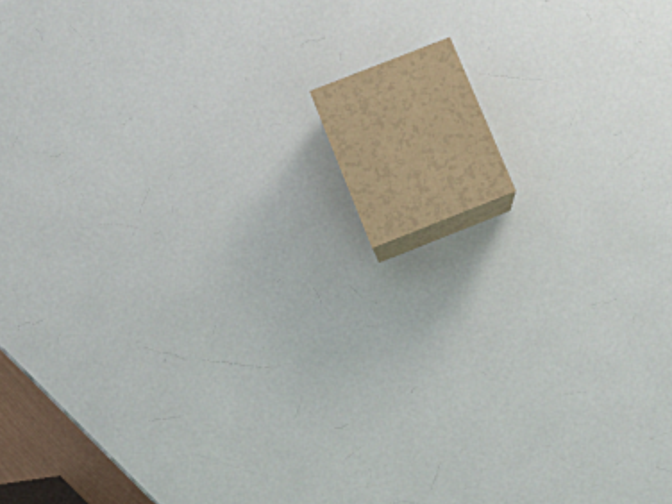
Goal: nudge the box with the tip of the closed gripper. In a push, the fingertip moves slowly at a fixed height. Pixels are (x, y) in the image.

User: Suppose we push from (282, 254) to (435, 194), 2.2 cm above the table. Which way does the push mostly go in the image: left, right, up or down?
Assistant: right

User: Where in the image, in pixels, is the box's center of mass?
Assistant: (413, 153)

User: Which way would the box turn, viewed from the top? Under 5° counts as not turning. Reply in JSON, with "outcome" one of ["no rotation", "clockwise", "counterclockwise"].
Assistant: {"outcome": "counterclockwise"}
